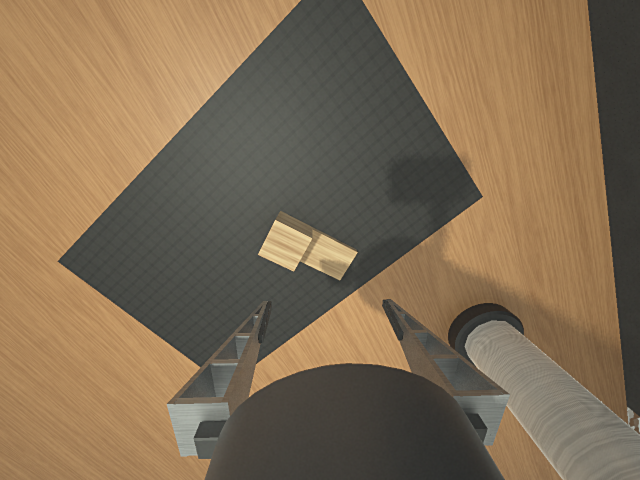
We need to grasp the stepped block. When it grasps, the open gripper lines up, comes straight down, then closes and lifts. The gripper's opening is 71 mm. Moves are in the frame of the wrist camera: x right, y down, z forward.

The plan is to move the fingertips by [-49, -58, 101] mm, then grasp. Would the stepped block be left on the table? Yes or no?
Yes

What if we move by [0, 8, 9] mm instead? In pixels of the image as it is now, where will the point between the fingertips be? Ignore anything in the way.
[327, 311]

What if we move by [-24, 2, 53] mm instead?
[297, 290]

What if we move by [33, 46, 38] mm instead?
[367, 349]

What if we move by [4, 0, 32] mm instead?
[331, 292]

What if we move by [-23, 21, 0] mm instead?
[291, 335]

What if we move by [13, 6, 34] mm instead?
[342, 300]

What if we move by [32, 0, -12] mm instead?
[382, 308]

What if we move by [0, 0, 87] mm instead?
[324, 280]
